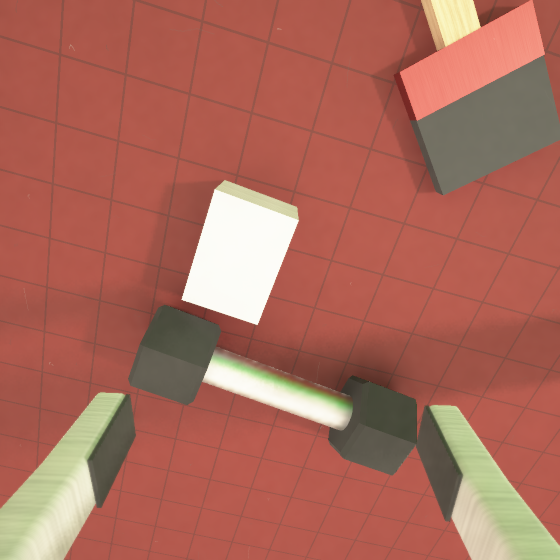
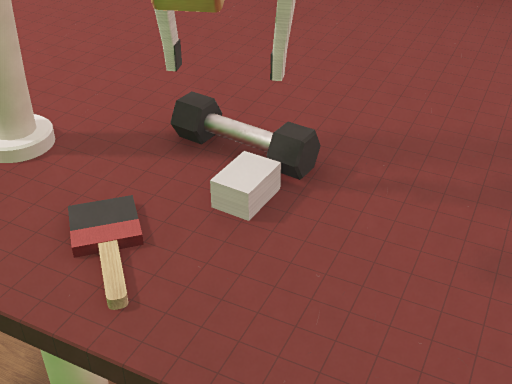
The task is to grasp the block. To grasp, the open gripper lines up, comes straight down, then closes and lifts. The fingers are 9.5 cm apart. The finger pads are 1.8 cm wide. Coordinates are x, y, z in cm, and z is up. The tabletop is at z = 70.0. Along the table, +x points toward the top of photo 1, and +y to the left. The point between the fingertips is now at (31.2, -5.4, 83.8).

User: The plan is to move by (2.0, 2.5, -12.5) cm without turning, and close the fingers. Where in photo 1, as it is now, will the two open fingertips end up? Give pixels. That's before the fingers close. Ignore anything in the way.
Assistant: (163, 245) and (318, 250)

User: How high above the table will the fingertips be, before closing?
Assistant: 1.3 cm

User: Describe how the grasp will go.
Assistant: It's held firmly, and lifts cleanly.

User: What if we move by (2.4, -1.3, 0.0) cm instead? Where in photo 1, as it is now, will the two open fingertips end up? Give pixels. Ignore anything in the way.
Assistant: (163, 354) and (471, 365)

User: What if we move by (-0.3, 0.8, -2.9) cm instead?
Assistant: (141, 369) and (375, 378)

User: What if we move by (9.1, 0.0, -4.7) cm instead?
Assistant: (145, 118) and (412, 128)

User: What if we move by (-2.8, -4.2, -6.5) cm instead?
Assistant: (269, 370) and (454, 377)

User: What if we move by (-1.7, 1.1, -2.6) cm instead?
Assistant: (136, 403) and (367, 412)

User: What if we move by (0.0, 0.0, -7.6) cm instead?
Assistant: (187, 311) and (373, 318)

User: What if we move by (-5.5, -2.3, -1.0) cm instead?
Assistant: (217, 505) and (450, 514)
